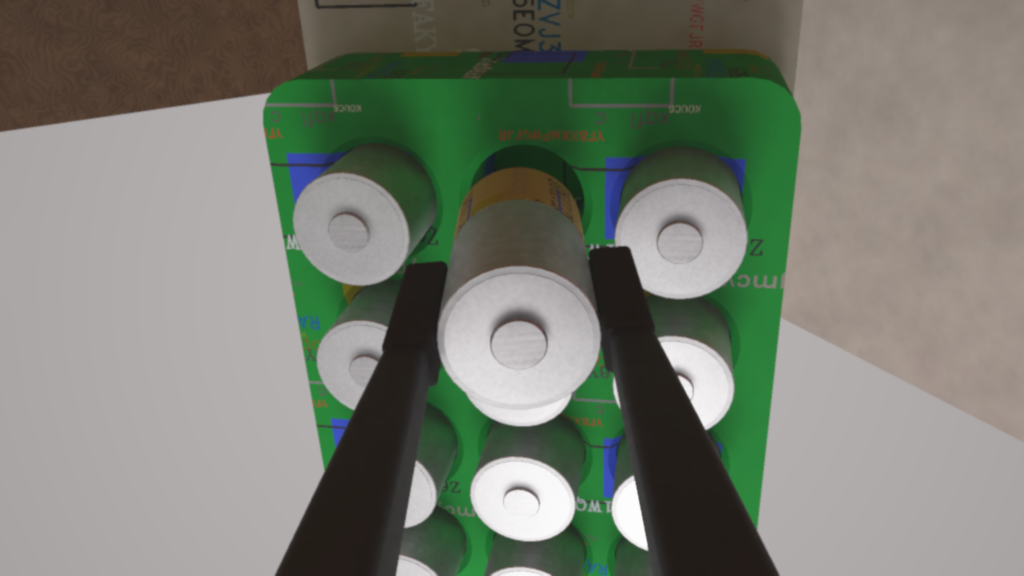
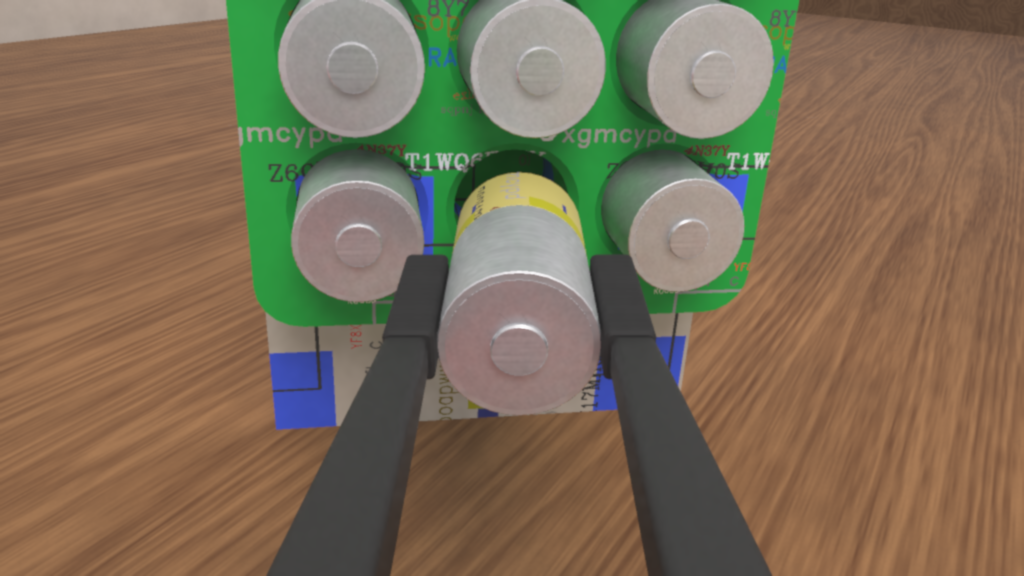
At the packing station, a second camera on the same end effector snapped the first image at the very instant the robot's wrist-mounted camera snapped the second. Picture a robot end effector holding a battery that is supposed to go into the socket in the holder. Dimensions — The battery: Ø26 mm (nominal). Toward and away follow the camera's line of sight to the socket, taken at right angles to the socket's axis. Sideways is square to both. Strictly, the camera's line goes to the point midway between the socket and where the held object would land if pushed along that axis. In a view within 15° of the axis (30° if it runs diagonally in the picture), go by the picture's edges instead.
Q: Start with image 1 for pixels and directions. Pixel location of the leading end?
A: (519, 226)
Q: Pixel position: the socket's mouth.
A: (524, 204)
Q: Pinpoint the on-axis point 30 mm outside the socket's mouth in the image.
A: (498, 257)
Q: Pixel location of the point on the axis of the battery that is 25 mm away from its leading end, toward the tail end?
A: (519, 275)
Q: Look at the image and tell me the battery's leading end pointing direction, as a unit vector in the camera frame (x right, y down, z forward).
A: [0.00, -0.43, 0.90]
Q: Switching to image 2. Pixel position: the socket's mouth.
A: (513, 209)
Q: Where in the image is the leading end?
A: (519, 231)
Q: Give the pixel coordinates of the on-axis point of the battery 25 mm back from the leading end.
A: (519, 280)
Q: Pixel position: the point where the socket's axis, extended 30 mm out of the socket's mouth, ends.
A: (539, 261)
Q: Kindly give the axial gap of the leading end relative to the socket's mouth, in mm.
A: 14
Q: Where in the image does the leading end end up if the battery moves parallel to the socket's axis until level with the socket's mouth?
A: (508, 209)
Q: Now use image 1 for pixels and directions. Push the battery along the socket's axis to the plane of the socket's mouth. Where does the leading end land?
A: (529, 204)
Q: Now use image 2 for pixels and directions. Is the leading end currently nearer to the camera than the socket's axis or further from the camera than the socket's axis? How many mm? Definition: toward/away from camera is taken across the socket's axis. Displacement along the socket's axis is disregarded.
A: 0 mm
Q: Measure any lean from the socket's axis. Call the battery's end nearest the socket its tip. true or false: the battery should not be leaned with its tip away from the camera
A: true
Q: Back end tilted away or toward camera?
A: toward
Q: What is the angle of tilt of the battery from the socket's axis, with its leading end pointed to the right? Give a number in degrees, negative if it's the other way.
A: 9
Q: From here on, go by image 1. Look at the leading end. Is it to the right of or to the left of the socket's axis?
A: right
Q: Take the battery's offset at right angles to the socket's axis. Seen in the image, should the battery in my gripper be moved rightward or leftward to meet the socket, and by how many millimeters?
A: Leftward, 1 mm
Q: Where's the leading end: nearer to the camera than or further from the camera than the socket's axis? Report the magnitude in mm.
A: 0 mm
